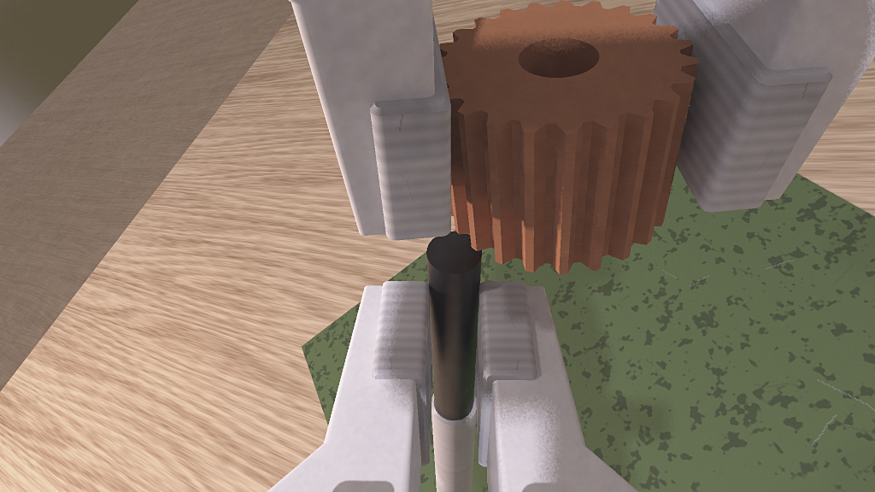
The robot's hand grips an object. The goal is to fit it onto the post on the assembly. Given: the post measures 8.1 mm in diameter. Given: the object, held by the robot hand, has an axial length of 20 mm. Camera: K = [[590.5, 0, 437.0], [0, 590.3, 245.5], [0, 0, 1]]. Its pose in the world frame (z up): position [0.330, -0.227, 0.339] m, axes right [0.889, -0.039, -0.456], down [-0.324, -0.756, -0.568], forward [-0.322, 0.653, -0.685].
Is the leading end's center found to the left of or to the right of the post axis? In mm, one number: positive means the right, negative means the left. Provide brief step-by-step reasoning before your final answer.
Leading end at [553, 193], post at [454, 251]
Gap along the axis ≈ 10.4 mm
Pushed straight on, it lands at [544, 245]
Its miss has a component of 89.2 px to the right
Scale that way ≈ 6.9 px/mm
Offset = 89.2 / 6.9 = 12.9 mm
=> 12.9
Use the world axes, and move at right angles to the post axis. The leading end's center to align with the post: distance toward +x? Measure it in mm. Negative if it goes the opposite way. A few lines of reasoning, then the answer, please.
Move to the right ≈ -12.9 mm, along [0.89, -0.17, -0.43]
Move away from the viewer ≈ -2.9 mm, along [0.16, 0.98, -0.08]
x: -12.9 × 0.89 + -2.9 × 0.16 = -11.9 mm
=> -11.9
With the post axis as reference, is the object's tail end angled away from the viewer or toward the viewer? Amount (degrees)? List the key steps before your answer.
Leading end at [553, 193]
10 mm back along its center line: [555, 130]
If it were straight, that would be at [564, 133]
The difference has a component of 2.7 px away from the viewer
At about 5.22 px/mm, that's 2.7 / 5.22 = 0.5 mm
Its tail end leans asin(0.5 / 10) = 3° that way, so its leading end points toward the viewer
=> away, 3°
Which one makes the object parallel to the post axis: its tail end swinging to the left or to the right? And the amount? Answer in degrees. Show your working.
Leading end at [553, 193]
10 mm back along its center line: [555, 130]
If it were straight, that would be at [564, 133]
The difference has a component of 8.4 px to the left
At about 8.43 px/mm, that's 8.4 / 8.43 = 1.0 mm
Its tail end leans asin(1.0 / 10) = 6° that way, so its leading end points to the right
=> right, 6°
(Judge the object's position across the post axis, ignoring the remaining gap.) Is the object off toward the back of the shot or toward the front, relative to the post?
Toward the back
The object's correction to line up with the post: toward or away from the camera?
Toward
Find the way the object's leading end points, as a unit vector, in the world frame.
[-0.35, -0.07, -0.93]
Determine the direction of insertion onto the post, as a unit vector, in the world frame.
[-0.44, 0.00, -0.90]
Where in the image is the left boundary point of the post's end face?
[426, 249]
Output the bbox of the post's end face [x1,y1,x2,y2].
[426, 231, 481, 273]
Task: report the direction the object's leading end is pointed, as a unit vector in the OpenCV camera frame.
[0.11, 0.70, 0.71]
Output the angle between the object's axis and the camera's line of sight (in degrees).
49°
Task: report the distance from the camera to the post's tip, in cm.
8.6 cm
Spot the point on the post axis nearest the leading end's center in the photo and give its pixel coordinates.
[454, 200]
